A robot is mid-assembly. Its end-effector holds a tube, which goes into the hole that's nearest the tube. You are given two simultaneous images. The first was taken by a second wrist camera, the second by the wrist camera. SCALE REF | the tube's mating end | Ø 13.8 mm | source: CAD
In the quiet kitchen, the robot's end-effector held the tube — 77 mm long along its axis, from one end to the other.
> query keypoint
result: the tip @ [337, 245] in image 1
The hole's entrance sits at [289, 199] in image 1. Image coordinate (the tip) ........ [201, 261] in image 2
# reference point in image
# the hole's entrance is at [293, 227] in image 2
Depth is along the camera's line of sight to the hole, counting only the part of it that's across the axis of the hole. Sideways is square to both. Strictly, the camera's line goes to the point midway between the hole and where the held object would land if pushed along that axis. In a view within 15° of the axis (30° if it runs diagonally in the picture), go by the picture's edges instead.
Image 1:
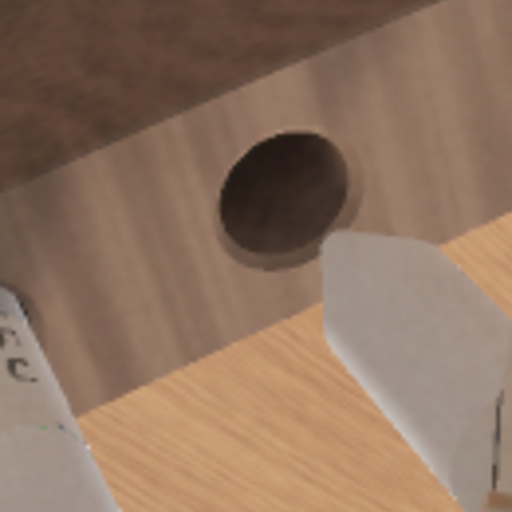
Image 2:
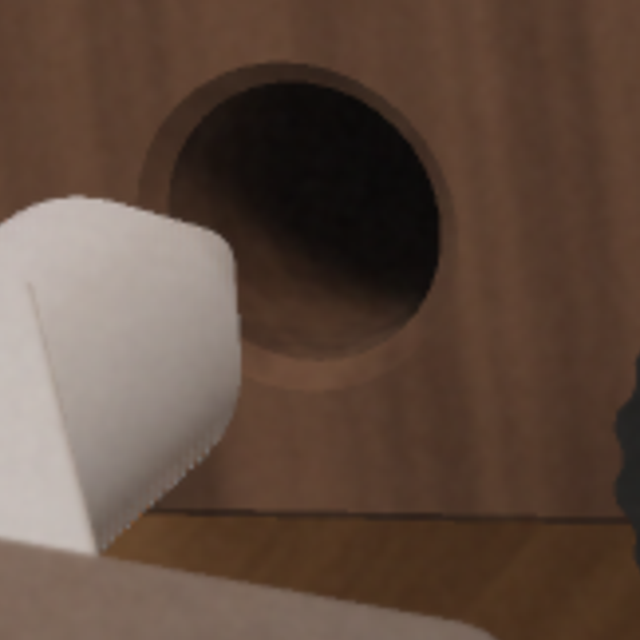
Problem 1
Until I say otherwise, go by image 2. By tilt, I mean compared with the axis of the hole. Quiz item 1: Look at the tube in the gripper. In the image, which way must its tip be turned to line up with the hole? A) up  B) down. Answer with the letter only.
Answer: B
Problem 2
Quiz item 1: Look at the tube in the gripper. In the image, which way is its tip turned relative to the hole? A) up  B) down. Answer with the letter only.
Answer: A
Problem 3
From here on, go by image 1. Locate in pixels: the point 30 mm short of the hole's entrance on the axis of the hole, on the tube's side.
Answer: [418, 360]
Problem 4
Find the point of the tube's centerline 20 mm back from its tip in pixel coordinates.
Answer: [427, 345]
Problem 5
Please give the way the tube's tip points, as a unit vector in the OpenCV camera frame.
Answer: [-0.48, -0.42, 0.77]
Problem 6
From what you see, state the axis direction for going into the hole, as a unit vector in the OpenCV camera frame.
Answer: [-0.48, -0.47, 0.74]
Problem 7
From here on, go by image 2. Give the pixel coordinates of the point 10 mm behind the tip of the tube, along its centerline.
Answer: [119, 326]
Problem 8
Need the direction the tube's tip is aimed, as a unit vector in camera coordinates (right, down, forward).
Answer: [0.53, -0.23, 0.82]
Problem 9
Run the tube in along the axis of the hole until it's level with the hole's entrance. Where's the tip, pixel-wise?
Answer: [271, 216]
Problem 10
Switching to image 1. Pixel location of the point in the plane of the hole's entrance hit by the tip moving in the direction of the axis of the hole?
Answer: [300, 199]
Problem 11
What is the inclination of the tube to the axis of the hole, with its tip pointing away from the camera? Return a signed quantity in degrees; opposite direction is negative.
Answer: 3.0
